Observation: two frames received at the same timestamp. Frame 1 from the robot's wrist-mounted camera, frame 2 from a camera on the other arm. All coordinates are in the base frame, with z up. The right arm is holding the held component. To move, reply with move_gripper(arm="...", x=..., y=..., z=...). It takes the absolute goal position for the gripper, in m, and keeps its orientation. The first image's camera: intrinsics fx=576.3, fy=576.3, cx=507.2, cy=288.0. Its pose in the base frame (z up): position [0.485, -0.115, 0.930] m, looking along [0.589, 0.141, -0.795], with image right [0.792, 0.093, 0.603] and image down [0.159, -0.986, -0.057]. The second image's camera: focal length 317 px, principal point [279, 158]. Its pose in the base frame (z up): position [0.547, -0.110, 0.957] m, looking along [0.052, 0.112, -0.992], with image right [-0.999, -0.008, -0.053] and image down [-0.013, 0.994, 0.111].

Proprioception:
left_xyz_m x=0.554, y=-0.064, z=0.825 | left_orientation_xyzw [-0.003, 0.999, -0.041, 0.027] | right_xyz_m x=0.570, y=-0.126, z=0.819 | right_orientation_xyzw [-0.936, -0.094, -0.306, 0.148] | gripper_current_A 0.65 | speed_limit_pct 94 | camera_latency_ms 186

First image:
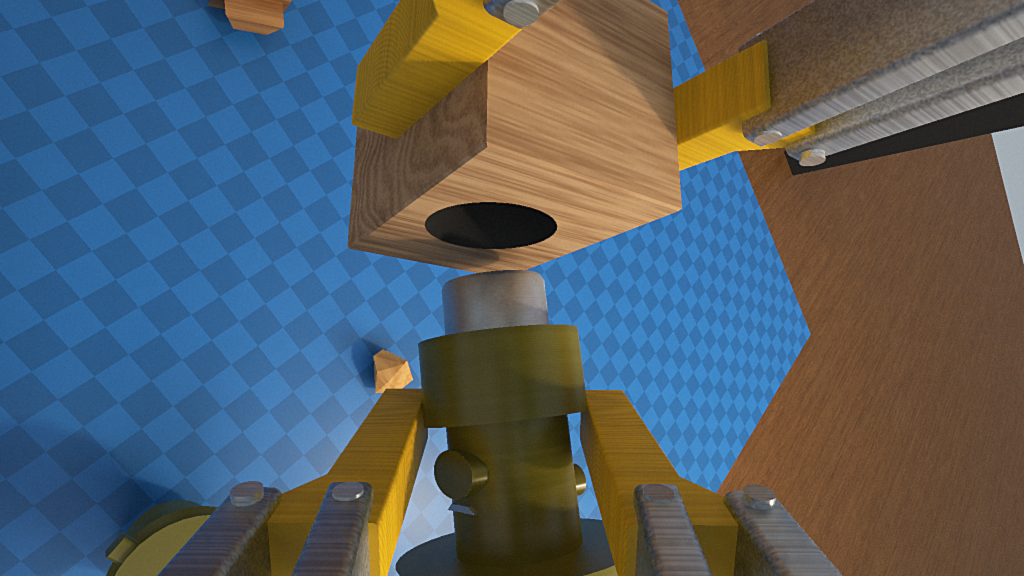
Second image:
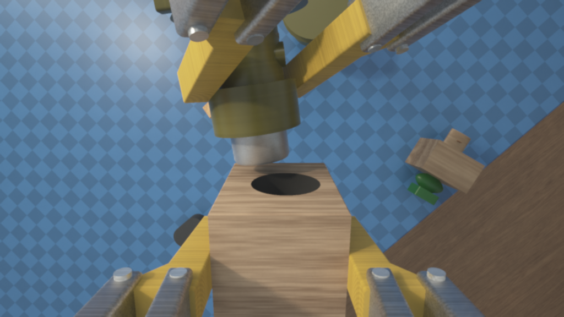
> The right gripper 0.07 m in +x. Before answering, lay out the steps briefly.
Now at x=0.570, y=-0.126, z=0.819
Move by x=0.070, y=0.000, z=0.000
x: 0.570 + 0.070 = 0.640
y: -0.126 + 0.000 = -0.126
z: 0.819 + 0.000 = 0.819
=> move_gripper(arm="right", x=0.640, y=-0.126, z=0.819)

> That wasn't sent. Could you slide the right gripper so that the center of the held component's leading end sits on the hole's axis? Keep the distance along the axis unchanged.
move_gripper(arm="right", x=0.559, y=-0.124, z=0.833)
